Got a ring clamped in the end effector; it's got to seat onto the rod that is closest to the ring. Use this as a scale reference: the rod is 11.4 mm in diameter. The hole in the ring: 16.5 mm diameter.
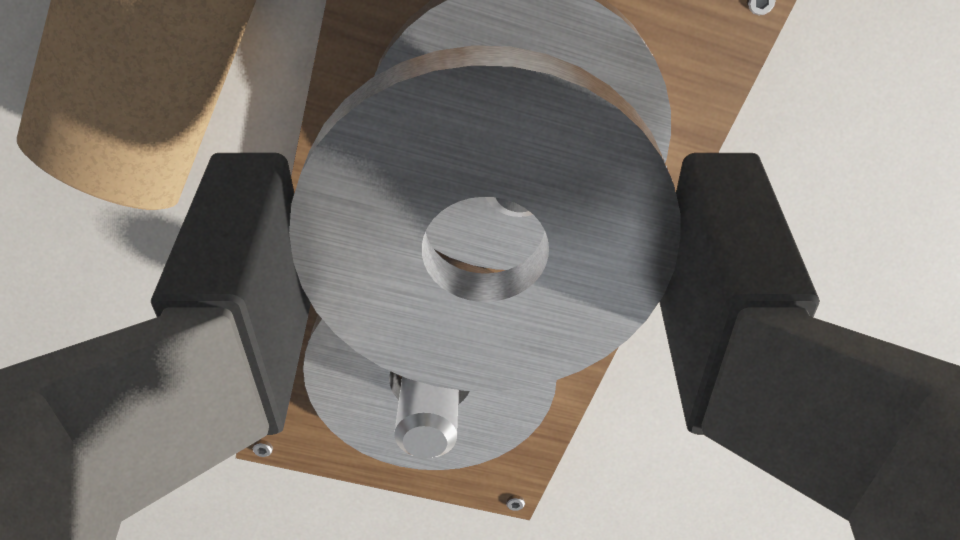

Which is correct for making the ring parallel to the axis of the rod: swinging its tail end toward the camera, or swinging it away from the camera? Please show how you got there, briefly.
If it were straight, the ring would be seen about 29° from end-on
It's seen about 32° from end-on
Its tail end leans 32 - 29 = 3° away from the camera, so its leading end points toward the camera
Answer: Toward

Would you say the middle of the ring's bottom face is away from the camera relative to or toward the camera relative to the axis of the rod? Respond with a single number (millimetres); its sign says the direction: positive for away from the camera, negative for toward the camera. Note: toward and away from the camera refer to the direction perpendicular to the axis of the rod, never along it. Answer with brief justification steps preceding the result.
Leading end at (485, 224), rod at (520, 188)
Gap along the axis ≈ 9.6 mm
Pushed straight on, it lands at (485, 192)
Its miss has a component of 2.7 px away from the camera
Scale that way ≈ 6.12 px/mm
Offset = 2.7 / 6.12 = 0.4 mm
Answer: 0.4
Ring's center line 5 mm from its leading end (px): (485, 245)
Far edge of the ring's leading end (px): (493, 361)
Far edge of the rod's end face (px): (521, 212)
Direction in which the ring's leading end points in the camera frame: [0.00, -0.58, 0.81]
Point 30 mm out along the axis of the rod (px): (530, 307)
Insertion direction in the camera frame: [0.00, -0.54, 0.84]
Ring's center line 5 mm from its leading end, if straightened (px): (485, 243)
